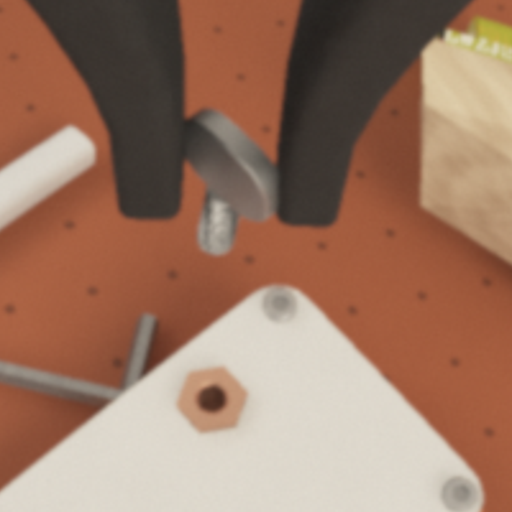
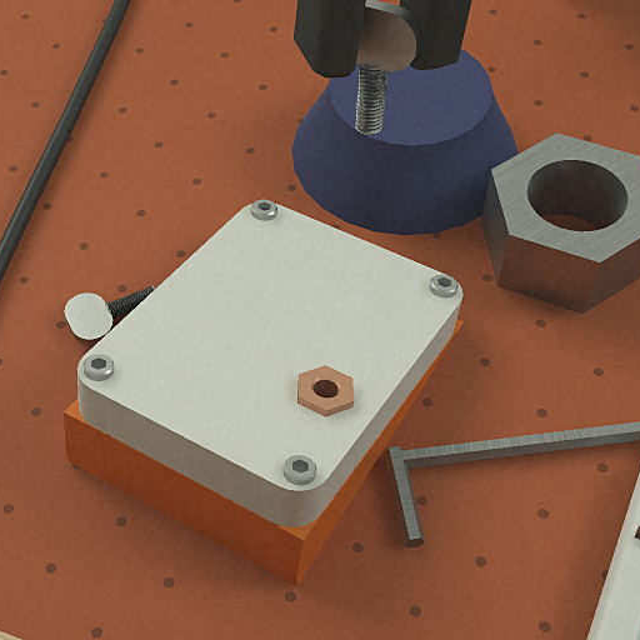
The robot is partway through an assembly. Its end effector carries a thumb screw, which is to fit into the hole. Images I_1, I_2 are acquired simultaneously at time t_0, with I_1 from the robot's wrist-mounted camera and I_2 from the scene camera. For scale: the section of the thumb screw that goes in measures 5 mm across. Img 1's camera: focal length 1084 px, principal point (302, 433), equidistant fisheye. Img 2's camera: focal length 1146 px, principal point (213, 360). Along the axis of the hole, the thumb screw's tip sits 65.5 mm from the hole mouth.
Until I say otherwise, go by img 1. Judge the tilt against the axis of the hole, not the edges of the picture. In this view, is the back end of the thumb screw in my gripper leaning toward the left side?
No

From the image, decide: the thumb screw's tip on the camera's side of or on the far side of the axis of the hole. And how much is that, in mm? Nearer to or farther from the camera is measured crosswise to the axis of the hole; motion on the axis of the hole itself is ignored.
camera's side, 1.5 mm

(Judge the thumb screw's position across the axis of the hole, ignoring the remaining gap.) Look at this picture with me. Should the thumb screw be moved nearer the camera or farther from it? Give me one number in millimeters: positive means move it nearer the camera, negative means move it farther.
-1.5 mm
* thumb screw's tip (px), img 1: (215, 239)
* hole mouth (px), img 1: (212, 397)
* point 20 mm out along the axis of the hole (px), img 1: (212, 357)
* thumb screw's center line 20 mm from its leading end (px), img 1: (231, 158)
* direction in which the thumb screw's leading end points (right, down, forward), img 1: [-0.16, 0.31, 0.94]
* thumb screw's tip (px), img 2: (368, 127)
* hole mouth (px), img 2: (326, 387)
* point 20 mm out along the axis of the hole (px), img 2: (338, 319)
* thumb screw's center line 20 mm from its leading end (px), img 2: (377, 26)
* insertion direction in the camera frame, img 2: [-0.05, 0.72, 0.70]
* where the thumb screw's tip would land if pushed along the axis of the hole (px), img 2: (324, 382)
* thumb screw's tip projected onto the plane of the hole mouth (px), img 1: (211, 405)
